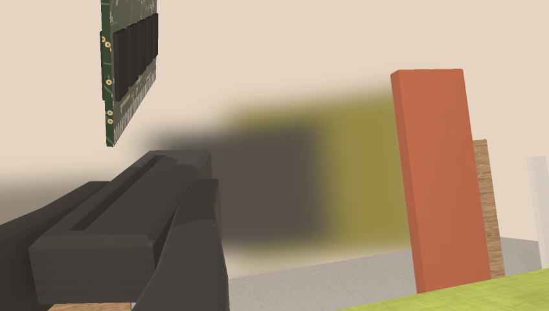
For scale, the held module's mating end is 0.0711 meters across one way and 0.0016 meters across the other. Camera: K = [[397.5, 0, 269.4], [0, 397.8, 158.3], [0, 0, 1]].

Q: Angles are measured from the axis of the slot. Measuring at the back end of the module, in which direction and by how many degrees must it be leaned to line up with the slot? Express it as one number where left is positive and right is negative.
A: +5.1°
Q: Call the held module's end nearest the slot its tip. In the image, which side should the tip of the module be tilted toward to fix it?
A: Right
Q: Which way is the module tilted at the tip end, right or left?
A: Left
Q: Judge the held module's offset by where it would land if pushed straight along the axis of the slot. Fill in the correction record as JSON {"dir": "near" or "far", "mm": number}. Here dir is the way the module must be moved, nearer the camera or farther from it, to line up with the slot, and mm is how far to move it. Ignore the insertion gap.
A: {"dir": "far", "mm": 2.0}
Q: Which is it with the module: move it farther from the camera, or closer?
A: Move it farther from the camera, 2.0 mm.
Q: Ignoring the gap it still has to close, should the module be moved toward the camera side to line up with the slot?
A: No
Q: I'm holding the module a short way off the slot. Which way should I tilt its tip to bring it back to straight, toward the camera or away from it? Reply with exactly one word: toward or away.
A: toward
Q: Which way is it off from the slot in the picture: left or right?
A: Right
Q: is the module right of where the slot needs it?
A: yes
